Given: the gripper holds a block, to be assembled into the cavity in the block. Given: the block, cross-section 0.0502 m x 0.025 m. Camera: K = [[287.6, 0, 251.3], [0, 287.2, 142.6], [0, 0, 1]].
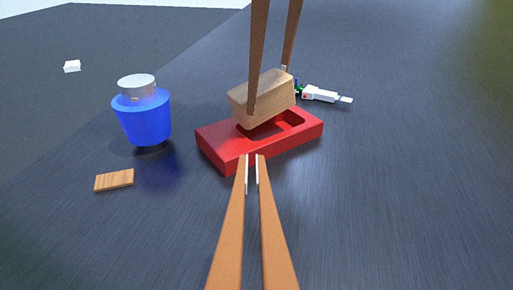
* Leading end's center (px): (264, 111)
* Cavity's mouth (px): (270, 123)
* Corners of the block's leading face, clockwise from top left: (233, 118), (279, 93), (296, 104), (248, 131)
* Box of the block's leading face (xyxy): [233, 93, 296, 131]
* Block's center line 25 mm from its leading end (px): (259, 85)
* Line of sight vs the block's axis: 54°
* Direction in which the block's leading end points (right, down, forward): [0.19, 0.73, 0.66]
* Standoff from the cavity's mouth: 9.2 mm
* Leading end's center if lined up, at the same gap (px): (271, 113)
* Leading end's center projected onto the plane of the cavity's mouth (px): (264, 120)
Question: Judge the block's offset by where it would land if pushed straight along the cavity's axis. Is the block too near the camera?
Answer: No
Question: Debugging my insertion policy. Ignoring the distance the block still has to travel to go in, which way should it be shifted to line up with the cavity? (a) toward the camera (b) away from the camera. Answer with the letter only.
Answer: a
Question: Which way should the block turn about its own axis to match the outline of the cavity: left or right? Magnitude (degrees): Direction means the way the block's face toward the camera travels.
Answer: Right, 2°
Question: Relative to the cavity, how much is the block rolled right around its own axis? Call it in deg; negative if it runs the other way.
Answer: -2
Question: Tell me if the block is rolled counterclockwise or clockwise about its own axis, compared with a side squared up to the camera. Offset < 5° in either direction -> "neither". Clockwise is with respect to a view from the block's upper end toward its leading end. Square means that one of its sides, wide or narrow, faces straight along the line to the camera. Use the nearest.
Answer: Counterclockwise
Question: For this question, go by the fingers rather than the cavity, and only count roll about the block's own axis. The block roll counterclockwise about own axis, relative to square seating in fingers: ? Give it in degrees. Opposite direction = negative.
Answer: -30
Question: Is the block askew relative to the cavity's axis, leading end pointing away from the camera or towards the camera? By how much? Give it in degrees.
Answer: Away, 7°
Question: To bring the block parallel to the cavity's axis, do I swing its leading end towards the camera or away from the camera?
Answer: Towards
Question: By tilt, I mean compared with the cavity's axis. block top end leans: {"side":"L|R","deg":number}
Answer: {"side":"L","deg":10}
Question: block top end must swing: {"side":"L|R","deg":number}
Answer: {"side":"R","deg":10}
